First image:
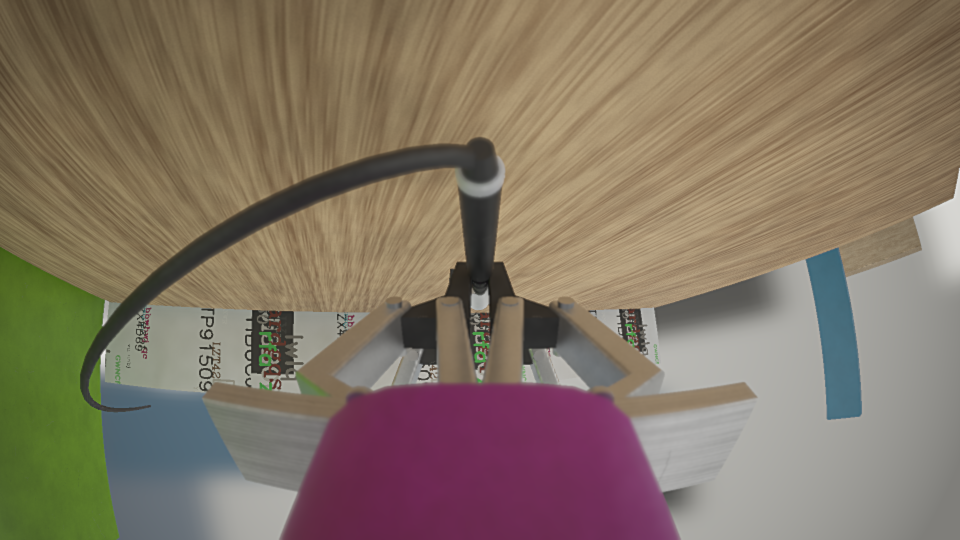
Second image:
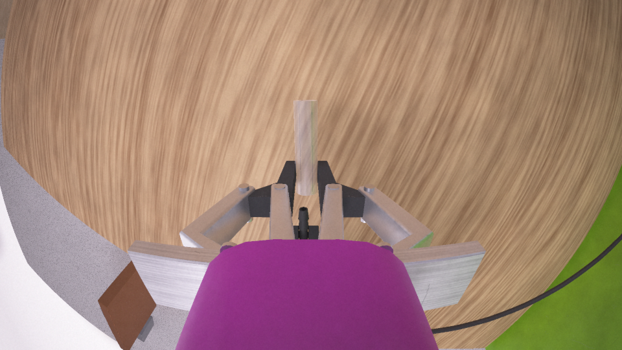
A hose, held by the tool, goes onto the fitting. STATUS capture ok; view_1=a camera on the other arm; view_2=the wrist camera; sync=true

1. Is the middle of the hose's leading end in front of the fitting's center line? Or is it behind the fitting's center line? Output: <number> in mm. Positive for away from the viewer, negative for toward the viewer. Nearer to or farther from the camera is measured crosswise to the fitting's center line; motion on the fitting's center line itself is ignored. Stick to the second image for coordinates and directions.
6

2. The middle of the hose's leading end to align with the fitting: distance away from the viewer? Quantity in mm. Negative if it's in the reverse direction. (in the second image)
-6

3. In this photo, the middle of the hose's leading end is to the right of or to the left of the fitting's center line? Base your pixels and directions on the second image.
Right

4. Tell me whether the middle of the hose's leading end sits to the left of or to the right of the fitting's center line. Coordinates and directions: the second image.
Right

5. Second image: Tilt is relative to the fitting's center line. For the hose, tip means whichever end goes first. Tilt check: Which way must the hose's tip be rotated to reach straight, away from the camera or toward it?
The tip must be rotated 4° away from the camera.

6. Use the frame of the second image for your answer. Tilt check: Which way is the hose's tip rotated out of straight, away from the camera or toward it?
The tip is rotated 4° toward the camera.
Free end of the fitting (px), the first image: (480, 289)
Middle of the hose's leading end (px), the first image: (475, 280)
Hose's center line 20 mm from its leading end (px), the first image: (476, 289)
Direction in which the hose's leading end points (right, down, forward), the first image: [-0.02, -0.24, -0.97]
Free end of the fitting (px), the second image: (303, 209)
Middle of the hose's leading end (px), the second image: (306, 191)
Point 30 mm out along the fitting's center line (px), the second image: (303, 157)
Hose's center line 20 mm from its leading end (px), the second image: (306, 156)
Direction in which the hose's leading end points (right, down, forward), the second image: [0.01, 0.94, 0.35]
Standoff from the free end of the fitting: 8 mm
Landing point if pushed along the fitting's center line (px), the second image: (306, 203)
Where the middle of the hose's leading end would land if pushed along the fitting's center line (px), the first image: (475, 275)
